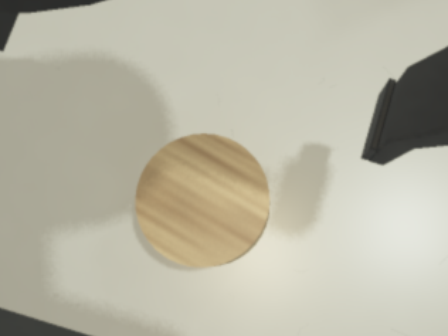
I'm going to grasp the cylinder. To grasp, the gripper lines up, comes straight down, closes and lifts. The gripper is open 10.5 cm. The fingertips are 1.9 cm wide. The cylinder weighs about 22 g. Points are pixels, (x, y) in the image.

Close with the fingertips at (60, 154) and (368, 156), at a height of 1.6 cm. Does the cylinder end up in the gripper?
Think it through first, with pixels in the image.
Way in: clear.
The fingers overlap it by 0.9 cm from their tips.
Width at the pads: 4.0 cm
Once gripped, the pads press on it about 15° from head-on.
Weight: about 22 g
Center of mass: (206, 203), 1.4 cm horizontally from the middle of where it's gripped
The pads can hold that.
Answer: Yes.
